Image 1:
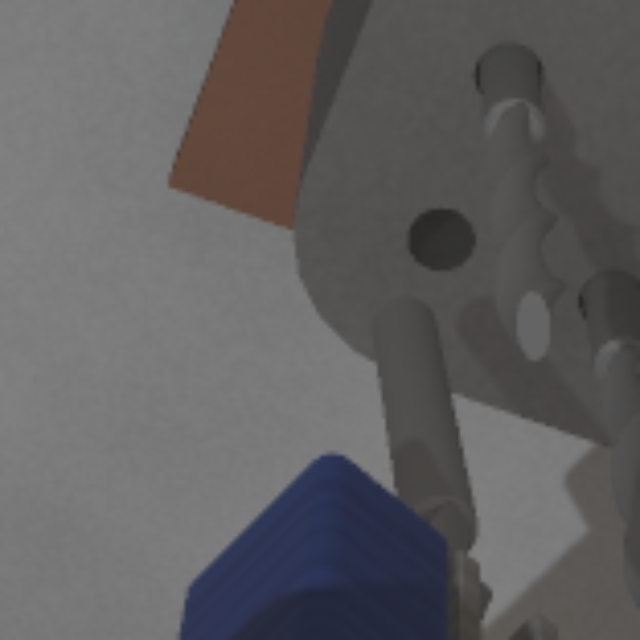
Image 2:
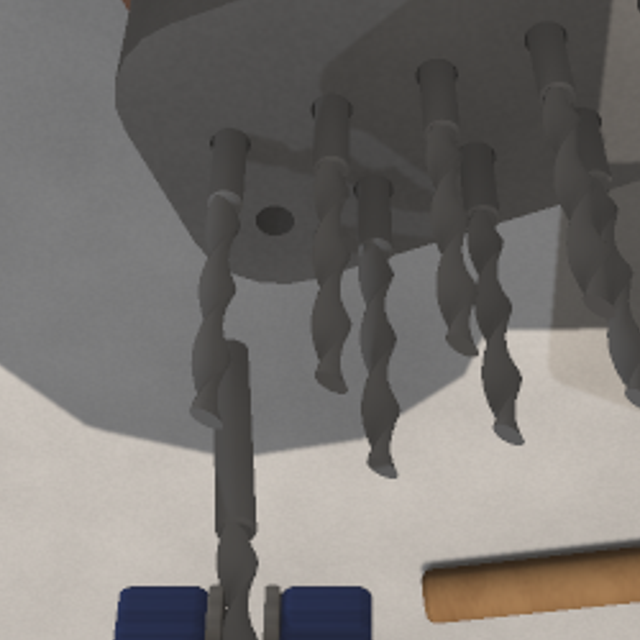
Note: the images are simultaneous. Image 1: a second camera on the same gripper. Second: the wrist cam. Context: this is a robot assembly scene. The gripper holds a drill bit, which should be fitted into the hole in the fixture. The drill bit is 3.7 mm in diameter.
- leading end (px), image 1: [403, 323]
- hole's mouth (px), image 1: [441, 239]
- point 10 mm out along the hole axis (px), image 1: [442, 300]
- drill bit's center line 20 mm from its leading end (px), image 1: [434, 497]
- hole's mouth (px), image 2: [274, 220]
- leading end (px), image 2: [230, 350]
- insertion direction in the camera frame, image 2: [0.03, -0.57, 0.82]
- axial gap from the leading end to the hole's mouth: 20.9 mm
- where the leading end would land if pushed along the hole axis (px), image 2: [240, 215]
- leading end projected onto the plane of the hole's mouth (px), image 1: [406, 192]
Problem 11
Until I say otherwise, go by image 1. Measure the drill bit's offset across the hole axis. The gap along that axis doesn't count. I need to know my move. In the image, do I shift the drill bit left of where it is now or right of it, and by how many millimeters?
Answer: Right of it, 2.3 mm
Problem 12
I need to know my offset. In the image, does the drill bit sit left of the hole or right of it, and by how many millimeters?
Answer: Left of it, 2.3 mm
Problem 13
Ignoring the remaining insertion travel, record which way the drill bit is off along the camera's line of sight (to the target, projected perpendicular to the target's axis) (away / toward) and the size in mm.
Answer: Toward, 3.3 mm
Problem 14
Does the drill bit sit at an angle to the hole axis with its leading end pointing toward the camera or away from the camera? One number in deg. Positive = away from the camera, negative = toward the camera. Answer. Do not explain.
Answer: -1
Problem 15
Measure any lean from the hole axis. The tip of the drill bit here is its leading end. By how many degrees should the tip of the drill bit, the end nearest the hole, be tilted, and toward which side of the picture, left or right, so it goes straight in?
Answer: 5° to the right
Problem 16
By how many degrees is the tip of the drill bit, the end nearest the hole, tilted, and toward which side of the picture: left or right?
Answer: 5° to the left
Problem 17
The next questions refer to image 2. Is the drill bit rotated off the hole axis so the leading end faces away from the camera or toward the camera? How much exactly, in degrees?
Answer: away, 3°
